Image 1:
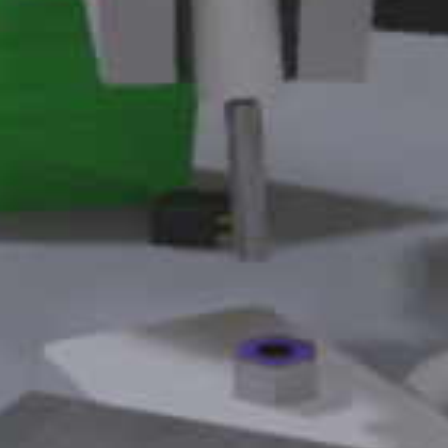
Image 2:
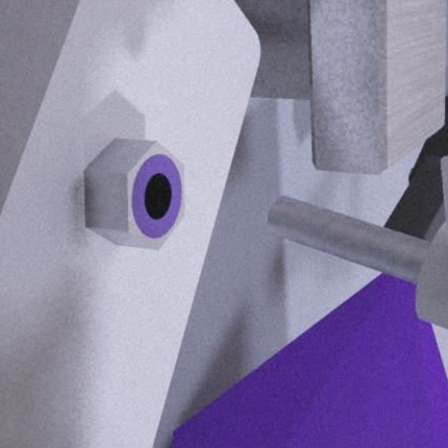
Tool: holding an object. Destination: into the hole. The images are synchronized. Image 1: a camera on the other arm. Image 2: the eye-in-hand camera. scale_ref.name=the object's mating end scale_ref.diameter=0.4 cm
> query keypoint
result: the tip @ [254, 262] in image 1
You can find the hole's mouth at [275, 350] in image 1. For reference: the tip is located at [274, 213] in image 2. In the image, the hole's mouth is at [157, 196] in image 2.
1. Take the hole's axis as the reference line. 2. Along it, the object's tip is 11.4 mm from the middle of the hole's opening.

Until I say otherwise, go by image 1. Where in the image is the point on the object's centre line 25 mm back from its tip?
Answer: [236, 33]
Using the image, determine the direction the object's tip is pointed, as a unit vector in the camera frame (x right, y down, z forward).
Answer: [0.07, 0.98, 0.18]
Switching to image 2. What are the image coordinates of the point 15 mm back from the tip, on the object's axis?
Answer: [409, 258]
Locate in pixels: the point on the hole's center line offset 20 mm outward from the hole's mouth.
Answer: [345, 214]
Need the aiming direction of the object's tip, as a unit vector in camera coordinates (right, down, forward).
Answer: [-0.87, -0.28, 0.41]
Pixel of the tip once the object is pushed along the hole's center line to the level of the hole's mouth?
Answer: [174, 203]
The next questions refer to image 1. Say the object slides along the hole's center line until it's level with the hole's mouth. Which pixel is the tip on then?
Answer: [254, 356]
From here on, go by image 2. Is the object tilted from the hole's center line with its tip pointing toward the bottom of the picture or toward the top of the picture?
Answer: up
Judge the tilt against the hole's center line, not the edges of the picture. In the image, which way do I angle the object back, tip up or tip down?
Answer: Tip down
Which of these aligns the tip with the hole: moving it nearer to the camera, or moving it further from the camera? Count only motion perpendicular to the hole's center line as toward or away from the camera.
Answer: nearer
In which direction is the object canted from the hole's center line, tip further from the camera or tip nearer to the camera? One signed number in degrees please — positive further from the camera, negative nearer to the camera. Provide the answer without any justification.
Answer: 6.0
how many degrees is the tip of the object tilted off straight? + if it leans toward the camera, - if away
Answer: -6.0°
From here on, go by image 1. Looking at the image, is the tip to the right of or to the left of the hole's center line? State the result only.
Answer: left
